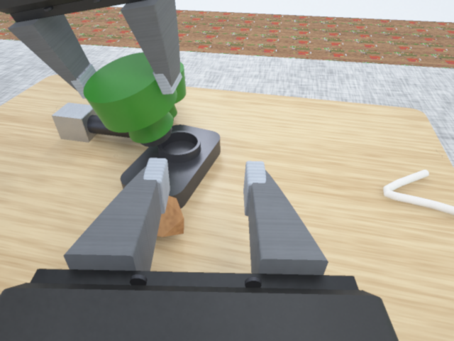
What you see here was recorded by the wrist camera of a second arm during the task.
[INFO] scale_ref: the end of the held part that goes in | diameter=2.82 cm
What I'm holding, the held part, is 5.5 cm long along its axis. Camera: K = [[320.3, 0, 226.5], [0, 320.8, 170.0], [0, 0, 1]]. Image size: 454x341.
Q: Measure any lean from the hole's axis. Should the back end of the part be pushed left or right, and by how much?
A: Right, 15.3°

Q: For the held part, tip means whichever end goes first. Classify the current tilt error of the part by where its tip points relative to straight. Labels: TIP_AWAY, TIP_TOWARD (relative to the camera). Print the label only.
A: TIP_AWAY

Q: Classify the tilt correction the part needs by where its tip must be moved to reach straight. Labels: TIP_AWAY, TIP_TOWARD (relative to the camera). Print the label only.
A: TIP_TOWARD

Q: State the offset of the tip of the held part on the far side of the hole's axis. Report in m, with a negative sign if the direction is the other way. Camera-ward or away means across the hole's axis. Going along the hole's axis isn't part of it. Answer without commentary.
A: 0.0076

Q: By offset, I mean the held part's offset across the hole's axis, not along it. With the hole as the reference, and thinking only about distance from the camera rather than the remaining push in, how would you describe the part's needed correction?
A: Closer to the camera
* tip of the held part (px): (155,134)
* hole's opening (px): (179,142)
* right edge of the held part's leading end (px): (171,129)
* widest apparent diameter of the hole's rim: 38 px
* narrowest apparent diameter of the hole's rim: 21 px
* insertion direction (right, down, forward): [0.00, 0.77, 0.63]
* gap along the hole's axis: 0.0044 m
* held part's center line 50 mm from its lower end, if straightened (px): (145,74)
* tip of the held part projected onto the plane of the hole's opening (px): (156,139)
